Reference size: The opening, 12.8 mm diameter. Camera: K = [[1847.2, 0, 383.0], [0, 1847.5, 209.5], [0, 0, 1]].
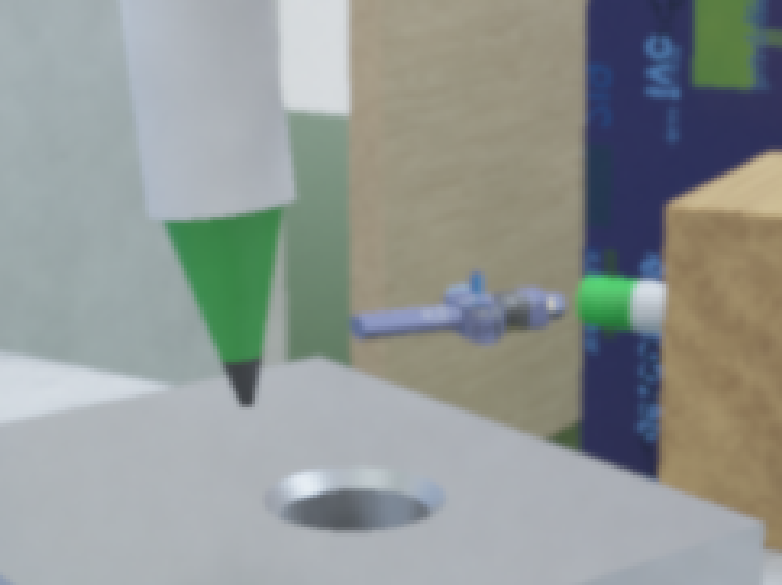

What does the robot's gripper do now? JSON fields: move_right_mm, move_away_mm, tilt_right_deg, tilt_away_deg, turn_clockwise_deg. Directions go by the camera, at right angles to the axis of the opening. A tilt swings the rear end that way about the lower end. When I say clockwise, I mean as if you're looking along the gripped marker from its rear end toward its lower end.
{"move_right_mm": 8.9, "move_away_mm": 1.1, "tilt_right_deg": 6, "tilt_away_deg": -3, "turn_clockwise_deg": 0}
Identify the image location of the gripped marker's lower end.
(247, 405)
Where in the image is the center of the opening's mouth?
(355, 498)
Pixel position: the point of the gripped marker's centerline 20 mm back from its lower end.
(217, 167)
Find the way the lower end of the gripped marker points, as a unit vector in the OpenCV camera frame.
[0.11, 0.98, 0.14]
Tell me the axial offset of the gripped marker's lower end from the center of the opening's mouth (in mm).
8.7
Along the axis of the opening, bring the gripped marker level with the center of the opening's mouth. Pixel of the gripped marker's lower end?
(249, 505)
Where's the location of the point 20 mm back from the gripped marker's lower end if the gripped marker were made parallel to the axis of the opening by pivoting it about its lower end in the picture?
(241, 168)
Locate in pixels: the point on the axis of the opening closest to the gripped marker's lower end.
(353, 399)
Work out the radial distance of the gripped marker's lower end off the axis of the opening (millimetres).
8.9
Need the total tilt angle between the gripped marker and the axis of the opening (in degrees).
7
